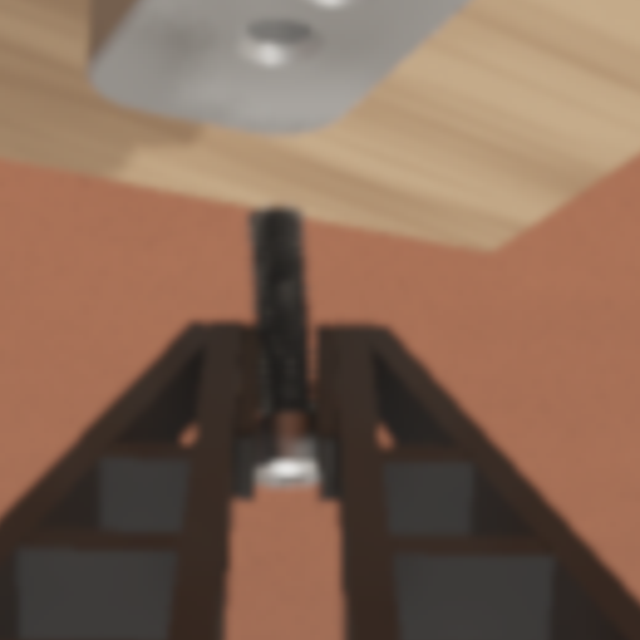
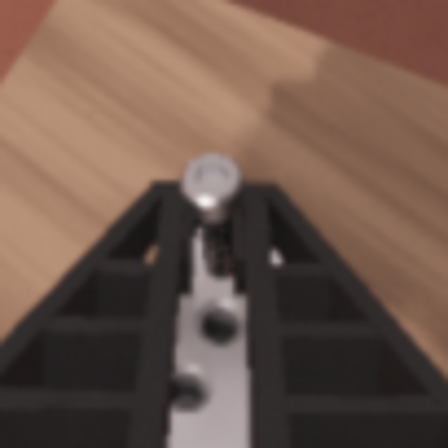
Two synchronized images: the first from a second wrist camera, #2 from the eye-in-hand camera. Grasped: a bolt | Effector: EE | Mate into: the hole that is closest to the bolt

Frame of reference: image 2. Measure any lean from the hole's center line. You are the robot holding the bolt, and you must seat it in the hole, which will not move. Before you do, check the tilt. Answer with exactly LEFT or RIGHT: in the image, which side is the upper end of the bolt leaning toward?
LEFT

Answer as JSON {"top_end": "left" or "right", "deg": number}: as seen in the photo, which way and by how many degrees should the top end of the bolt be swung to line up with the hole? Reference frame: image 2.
{"top_end": "right", "deg": 4}

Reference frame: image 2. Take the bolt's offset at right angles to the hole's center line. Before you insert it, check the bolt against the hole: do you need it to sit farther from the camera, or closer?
Closer

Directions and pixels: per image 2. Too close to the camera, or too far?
Too far.

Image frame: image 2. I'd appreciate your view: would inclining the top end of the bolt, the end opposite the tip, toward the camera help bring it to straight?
Yes

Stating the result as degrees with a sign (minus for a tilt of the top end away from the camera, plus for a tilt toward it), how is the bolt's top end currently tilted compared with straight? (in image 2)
-6°
